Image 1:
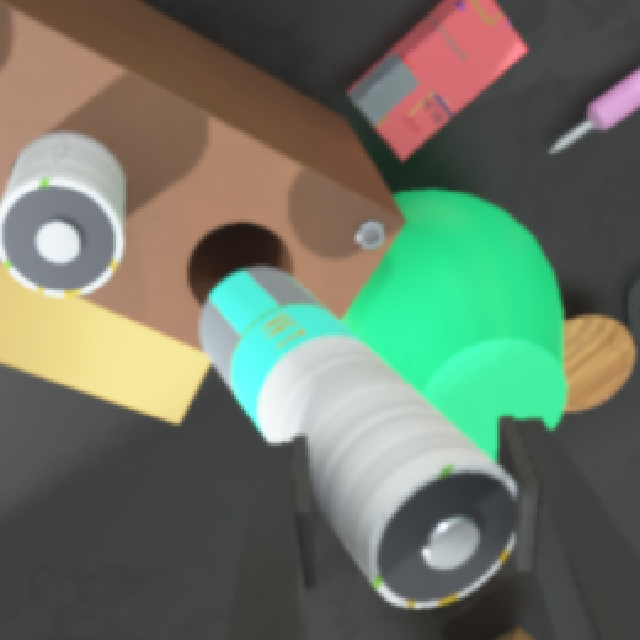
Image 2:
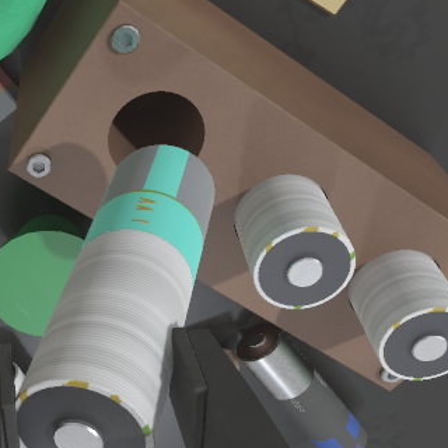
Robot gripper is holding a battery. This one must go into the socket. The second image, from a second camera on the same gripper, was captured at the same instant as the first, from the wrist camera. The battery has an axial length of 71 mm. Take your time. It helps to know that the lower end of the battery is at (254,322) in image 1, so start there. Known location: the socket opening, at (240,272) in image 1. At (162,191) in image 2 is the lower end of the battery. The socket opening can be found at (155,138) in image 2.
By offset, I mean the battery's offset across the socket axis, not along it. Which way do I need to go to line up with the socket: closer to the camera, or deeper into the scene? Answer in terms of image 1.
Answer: Deeper into the scene.
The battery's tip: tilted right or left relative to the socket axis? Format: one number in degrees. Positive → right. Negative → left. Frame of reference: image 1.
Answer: -15
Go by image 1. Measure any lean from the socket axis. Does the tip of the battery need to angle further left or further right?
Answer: Further right
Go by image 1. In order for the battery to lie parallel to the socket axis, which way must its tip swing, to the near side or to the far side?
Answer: near side
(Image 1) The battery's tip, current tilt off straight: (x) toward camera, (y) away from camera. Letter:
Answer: y
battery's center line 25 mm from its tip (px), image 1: (306,380)
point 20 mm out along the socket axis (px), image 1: (249,318)
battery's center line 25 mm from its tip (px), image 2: (138,259)
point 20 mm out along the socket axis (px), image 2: (164,177)
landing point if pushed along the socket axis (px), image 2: (152,143)
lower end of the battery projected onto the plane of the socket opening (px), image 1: (243,267)
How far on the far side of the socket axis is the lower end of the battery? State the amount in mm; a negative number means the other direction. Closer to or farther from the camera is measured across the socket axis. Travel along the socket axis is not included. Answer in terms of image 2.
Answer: 1
